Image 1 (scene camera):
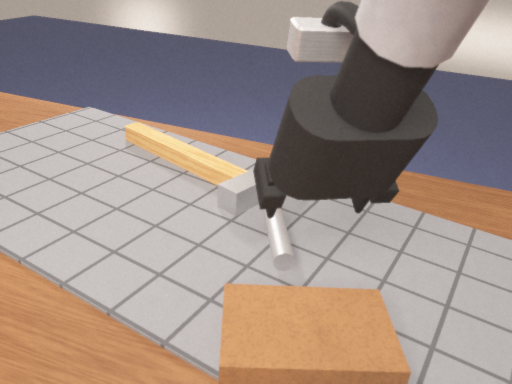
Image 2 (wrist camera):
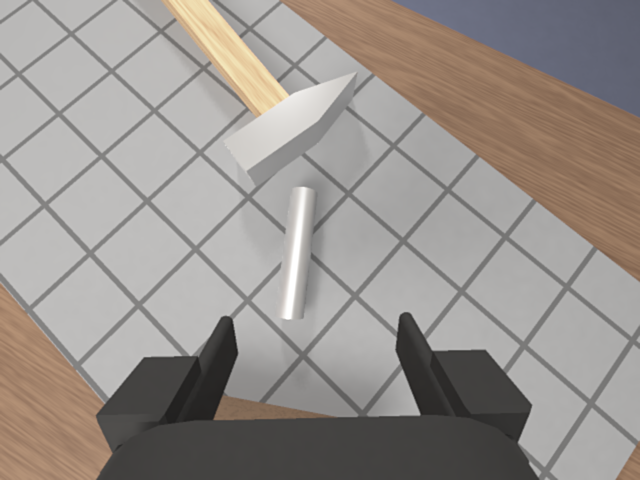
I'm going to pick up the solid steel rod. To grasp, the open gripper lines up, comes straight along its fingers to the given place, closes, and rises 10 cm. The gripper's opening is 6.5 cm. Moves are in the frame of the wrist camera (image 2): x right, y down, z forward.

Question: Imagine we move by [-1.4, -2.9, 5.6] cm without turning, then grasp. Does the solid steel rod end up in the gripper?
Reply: Yes.
